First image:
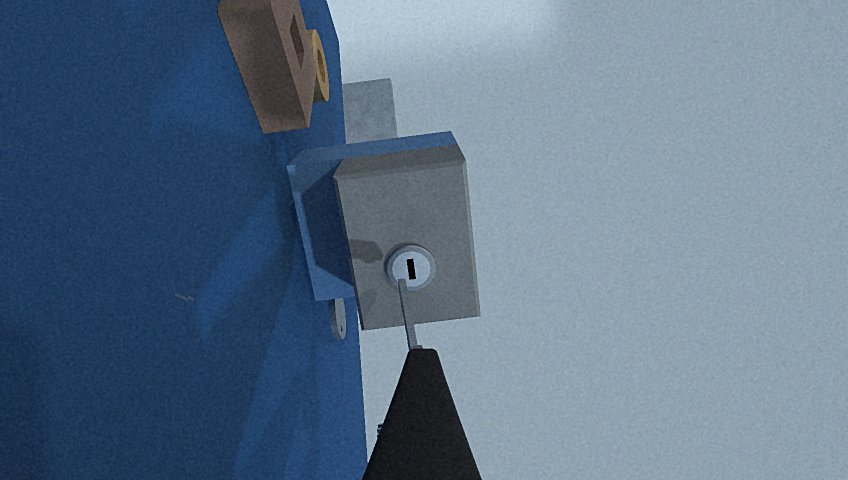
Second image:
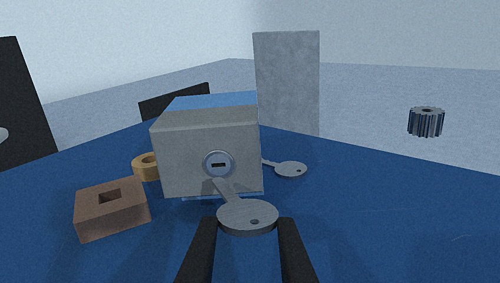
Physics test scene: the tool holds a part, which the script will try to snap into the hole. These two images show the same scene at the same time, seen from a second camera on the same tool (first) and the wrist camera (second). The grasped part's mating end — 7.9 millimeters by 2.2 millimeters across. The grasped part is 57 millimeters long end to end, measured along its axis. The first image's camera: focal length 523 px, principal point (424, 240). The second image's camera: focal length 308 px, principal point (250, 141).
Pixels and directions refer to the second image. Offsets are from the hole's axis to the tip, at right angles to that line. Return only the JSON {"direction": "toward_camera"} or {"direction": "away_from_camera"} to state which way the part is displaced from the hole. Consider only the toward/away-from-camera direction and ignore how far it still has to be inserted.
{"direction": "away_from_camera"}
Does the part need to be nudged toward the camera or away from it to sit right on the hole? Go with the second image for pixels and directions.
Toward it
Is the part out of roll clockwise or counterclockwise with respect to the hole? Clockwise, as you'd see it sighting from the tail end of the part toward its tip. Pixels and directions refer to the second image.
Clockwise
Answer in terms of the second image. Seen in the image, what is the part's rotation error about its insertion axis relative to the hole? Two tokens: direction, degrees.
clockwise 6
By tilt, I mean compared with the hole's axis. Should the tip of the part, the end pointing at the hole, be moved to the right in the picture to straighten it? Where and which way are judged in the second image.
Yes
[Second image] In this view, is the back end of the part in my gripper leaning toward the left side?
No
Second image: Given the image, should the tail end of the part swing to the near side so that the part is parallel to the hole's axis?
No
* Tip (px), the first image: (401, 280)
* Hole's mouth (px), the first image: (411, 269)
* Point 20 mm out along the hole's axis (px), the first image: (411, 293)
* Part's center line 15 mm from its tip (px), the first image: (407, 314)
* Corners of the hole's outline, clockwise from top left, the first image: (406, 259), (413, 258), (416, 279), (409, 279)
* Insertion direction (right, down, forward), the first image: [-0.03, -0.34, 0.94]
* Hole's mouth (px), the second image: (218, 164)
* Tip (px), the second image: (217, 178)
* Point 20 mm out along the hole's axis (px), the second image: (214, 183)
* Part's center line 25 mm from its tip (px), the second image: (232, 197)
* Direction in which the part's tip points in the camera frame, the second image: [-0.39, -0.25, 0.89]
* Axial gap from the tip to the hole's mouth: 10 mm
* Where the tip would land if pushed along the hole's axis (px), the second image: (218, 170)
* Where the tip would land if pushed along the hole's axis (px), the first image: (401, 269)
